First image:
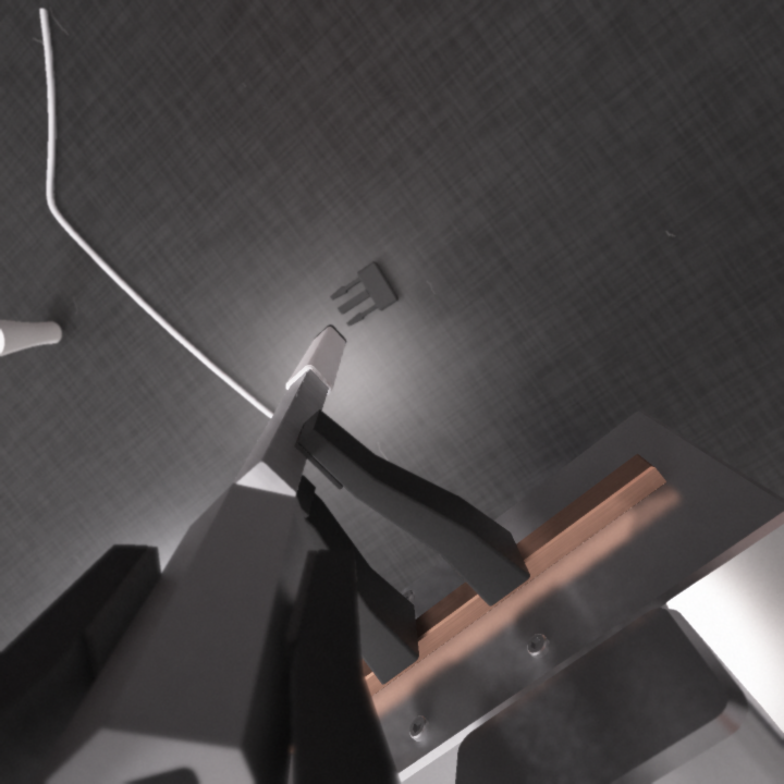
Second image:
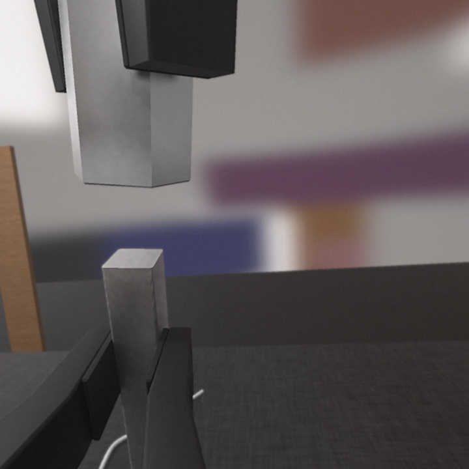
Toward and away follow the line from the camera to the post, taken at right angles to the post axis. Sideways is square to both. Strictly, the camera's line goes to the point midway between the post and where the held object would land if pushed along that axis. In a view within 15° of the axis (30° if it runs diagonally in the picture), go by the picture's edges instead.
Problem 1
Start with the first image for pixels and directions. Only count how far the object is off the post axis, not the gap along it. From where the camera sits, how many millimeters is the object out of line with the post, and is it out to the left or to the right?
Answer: 1.8 mm, to the right
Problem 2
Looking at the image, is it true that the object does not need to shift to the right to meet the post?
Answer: Yes
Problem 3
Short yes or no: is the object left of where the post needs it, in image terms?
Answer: No
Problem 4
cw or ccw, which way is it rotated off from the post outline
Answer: cw
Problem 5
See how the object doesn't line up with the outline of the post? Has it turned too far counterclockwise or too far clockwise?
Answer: clockwise
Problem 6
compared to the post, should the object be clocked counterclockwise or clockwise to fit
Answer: counterclockwise
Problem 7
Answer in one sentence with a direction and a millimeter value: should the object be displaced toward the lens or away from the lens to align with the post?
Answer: It should be displaced 1.1 mm away from the lens.
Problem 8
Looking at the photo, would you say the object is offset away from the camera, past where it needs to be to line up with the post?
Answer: No
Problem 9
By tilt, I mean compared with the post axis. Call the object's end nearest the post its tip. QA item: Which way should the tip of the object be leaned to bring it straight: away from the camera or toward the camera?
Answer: The tip should be leaned 3° toward the camera.
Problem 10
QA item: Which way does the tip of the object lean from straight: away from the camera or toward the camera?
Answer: The tip leans 3° away from the camera.
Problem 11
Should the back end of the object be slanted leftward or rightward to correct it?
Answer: It should be slanted leftward.
